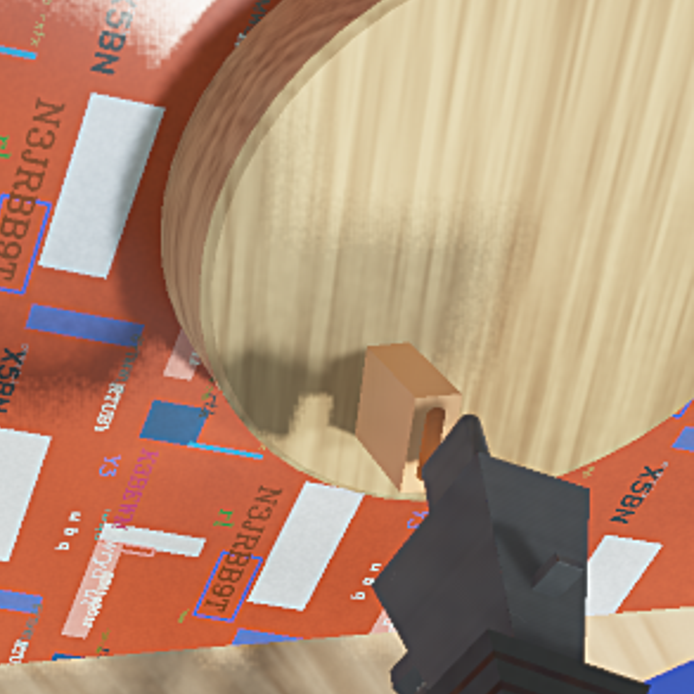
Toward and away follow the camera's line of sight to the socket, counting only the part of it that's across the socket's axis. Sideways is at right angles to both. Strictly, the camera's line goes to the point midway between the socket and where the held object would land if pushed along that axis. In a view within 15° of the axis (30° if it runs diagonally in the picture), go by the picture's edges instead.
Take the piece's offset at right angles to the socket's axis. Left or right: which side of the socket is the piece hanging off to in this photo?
right
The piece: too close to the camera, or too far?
Too close
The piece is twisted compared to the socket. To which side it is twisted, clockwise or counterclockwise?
Clockwise
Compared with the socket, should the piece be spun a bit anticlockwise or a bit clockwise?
anticlockwise
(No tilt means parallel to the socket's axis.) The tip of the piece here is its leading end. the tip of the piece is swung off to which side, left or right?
right
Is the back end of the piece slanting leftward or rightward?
It slants leftward.
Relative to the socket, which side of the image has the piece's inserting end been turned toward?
Right
